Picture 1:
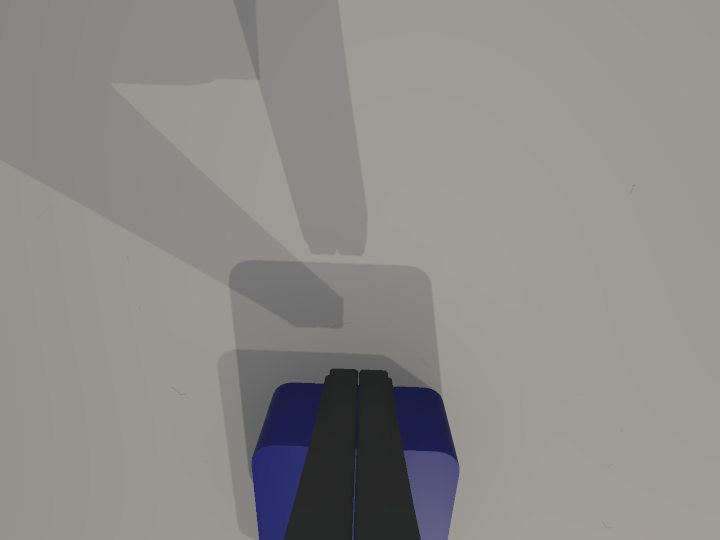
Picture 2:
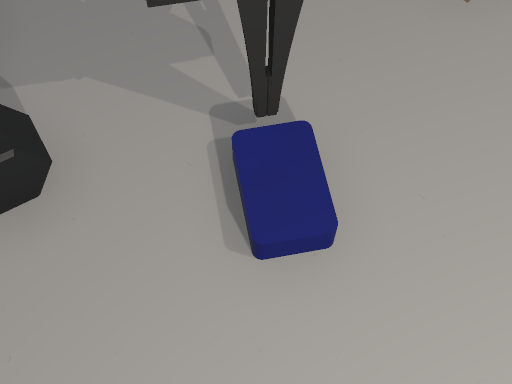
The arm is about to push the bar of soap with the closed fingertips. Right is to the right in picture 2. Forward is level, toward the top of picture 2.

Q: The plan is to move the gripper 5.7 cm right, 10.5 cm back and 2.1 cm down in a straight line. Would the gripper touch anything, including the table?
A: Yes.
